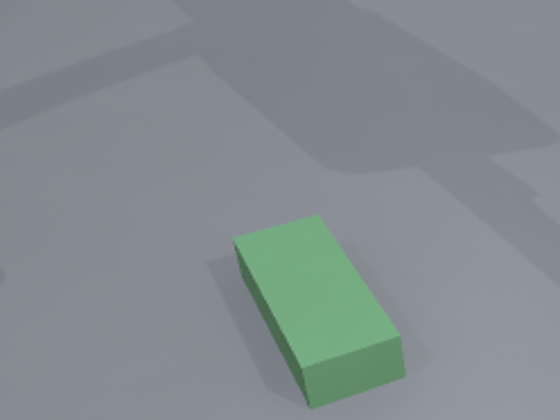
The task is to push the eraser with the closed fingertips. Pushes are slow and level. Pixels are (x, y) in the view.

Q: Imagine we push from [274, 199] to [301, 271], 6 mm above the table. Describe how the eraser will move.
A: It slides along with almost no turn.
